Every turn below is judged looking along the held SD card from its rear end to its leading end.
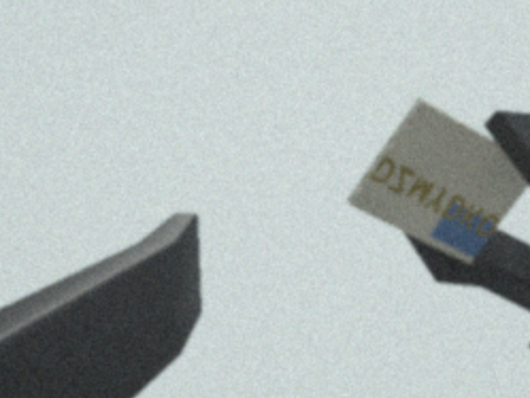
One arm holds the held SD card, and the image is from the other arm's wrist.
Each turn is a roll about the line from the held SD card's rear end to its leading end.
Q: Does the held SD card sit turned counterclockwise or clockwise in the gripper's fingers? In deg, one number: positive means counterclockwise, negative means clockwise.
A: -14
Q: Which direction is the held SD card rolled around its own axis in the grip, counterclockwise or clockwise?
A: clockwise
